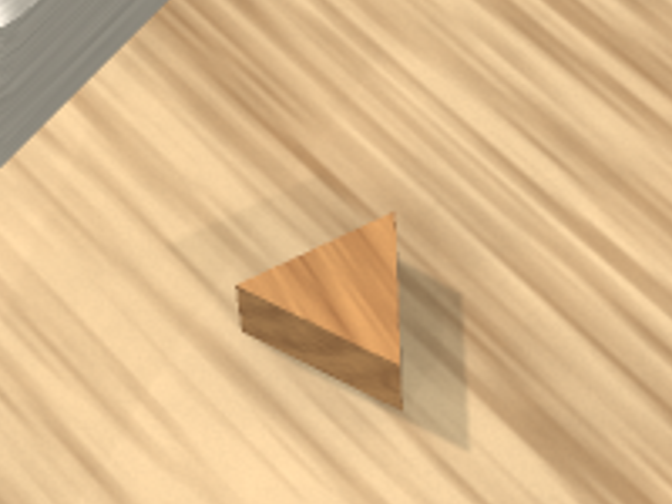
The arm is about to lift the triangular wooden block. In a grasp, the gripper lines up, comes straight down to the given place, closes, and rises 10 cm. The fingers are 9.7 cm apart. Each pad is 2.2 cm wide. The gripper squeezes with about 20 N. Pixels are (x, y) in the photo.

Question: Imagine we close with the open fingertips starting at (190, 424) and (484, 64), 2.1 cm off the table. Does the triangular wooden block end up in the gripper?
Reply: No
